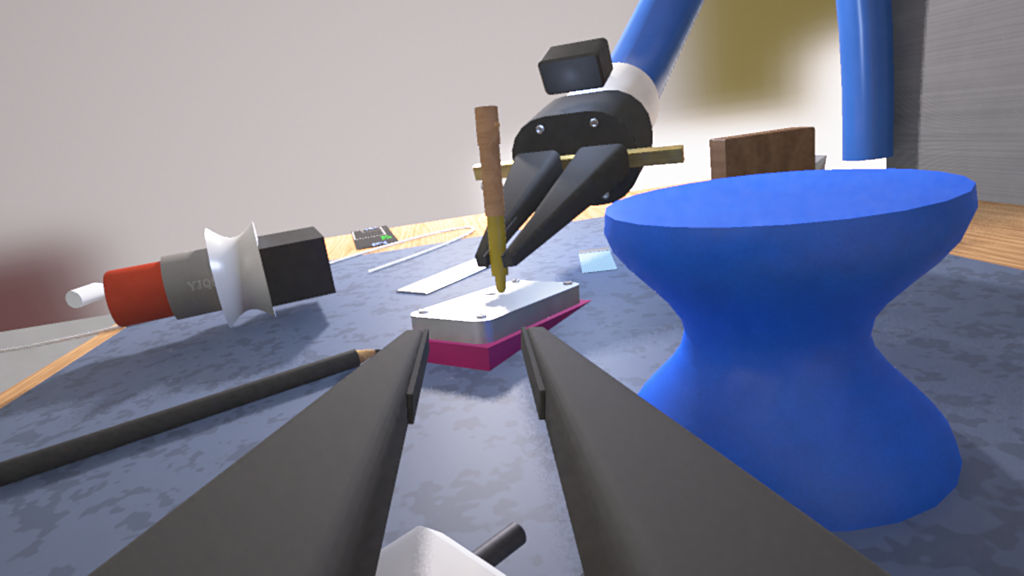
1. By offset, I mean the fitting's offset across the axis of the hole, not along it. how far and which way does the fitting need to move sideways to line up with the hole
5.2 mm left
